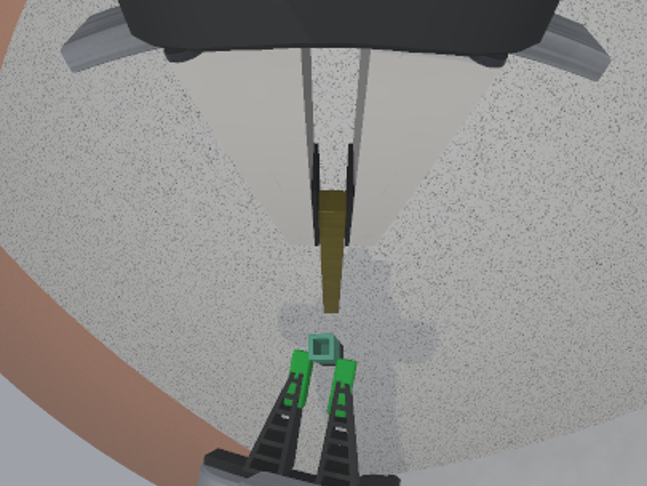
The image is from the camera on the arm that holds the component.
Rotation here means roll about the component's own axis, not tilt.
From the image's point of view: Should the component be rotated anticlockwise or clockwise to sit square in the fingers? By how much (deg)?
0 degrees
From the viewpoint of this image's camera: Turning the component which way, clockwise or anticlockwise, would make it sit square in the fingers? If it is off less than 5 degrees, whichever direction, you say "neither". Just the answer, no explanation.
neither
